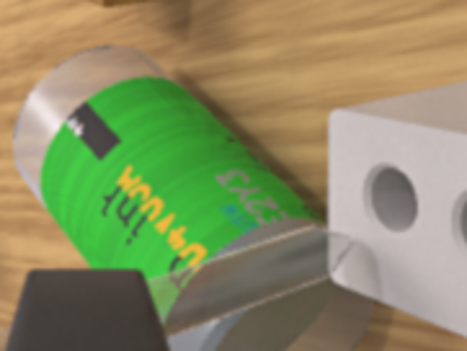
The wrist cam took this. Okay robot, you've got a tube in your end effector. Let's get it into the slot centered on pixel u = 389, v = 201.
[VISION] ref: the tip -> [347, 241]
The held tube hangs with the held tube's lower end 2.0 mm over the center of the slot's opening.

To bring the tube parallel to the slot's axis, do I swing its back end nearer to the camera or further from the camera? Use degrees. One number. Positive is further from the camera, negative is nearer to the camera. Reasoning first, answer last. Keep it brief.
If it were straight, the tube would be seen about 52° from end-on
It's seen about 41° from end-on
Its back end leans 52 - 41 = 11° nearer to the camera, so its tip points further from the camera
Answer: 11
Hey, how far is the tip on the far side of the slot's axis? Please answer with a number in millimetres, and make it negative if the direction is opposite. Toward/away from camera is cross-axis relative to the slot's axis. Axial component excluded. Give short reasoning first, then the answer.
Tip at [347, 241], slot at [389, 201]
Gap along the axis ≈ 2.0 mm
Pushed straight in, it lands at [356, 239]
Its miss has a component of 41.4 px further from the camera
Scale that way ≈ 4.05 px/mm
Offset = 41.4 / 4.05 = 10.2 mm
Answer: 10.2
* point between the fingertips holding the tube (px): [84, 322]
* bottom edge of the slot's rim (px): [398, 233]
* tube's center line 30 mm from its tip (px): [220, 287]
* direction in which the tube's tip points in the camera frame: [0.79, -0.26, 0.55]
